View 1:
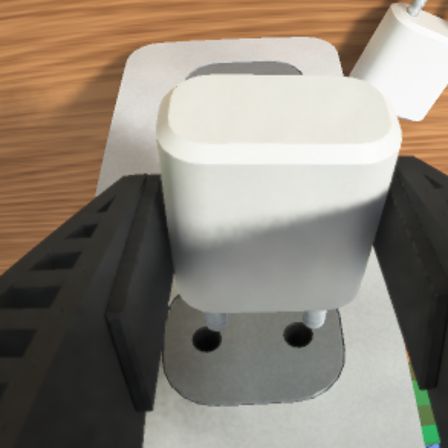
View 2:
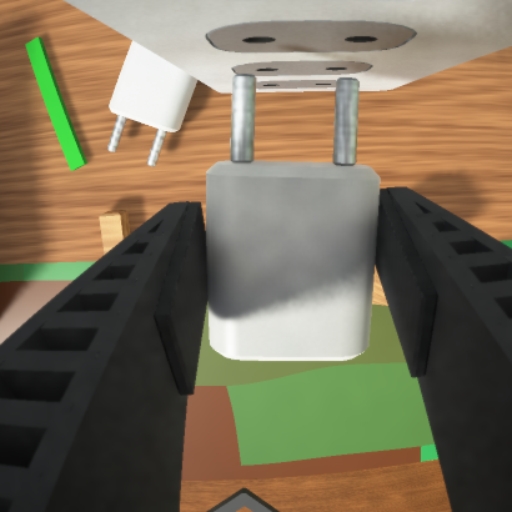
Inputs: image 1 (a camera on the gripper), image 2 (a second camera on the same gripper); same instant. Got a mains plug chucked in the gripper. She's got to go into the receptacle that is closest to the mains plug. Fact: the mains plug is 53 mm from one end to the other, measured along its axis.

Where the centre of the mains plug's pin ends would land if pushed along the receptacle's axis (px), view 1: [265, 339]
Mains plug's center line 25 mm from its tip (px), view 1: [270, 242]
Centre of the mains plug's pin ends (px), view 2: [296, 76]
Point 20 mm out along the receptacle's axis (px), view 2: [312, 144]
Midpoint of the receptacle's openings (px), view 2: [310, 39]
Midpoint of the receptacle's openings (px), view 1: [252, 337]
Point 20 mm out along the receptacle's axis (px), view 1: [248, 282]
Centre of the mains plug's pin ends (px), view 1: [265, 321]
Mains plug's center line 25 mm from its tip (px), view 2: [291, 210]
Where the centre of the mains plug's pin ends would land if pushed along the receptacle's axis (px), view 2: [295, 38]
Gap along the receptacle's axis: 7.2 mm
